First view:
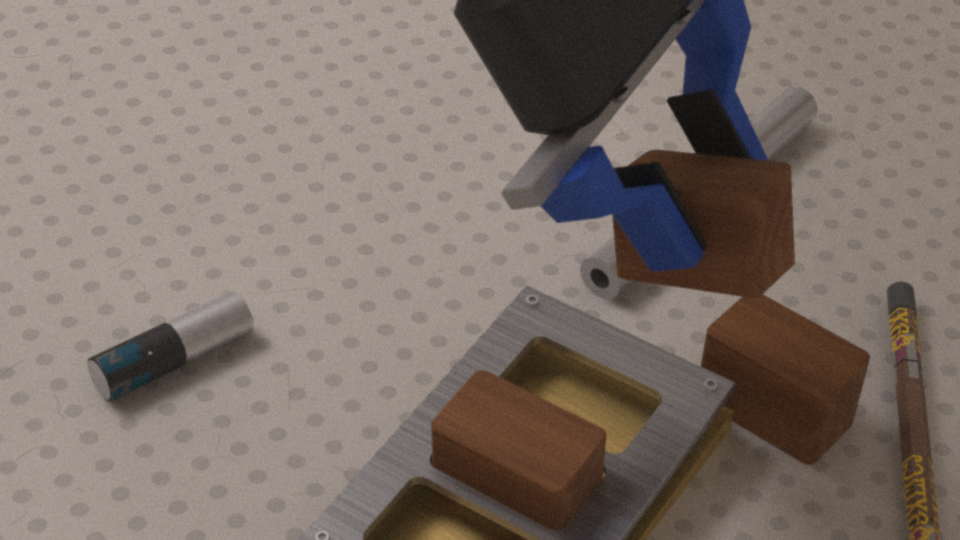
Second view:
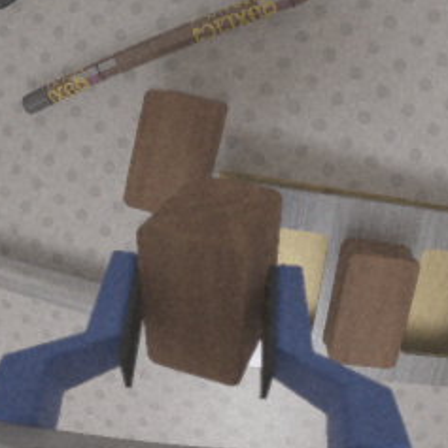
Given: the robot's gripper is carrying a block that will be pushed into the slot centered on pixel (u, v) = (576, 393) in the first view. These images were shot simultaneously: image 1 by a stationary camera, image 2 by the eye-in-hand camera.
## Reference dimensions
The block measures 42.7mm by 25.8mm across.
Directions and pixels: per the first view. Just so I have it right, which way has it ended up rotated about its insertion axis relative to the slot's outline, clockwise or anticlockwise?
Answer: Anticlockwise
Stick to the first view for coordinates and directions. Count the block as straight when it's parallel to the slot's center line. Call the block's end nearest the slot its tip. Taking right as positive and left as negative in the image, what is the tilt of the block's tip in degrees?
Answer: 9°
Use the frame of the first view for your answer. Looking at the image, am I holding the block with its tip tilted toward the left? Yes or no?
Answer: No
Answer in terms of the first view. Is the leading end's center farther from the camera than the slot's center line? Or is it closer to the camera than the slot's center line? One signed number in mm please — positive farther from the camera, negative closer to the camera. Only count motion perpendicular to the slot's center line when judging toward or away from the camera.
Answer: 6.5
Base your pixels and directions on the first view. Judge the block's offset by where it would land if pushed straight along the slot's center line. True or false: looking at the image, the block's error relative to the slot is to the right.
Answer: True
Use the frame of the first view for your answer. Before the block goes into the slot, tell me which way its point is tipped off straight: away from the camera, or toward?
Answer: Toward
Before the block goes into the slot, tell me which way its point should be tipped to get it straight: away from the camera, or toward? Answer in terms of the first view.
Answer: Away
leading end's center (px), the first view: (705, 270)
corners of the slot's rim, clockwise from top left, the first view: (536, 332), (667, 395), (618, 457), (486, 391)
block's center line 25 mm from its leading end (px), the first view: (700, 183)
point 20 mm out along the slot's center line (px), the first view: (579, 346)
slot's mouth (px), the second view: (284, 286)
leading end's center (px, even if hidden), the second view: (232, 250)
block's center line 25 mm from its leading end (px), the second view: (195, 305)
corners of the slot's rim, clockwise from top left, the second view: (255, 224), (330, 234), (310, 344), (239, 335)
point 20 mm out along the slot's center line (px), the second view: (286, 308)
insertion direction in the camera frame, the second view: [0.08, -0.27, 0.96]
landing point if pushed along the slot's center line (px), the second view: (239, 211)
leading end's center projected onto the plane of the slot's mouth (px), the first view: (690, 387)
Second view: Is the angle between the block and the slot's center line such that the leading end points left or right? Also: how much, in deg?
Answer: right, 17°
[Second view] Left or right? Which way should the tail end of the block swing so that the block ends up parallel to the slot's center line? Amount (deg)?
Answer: right, 17°
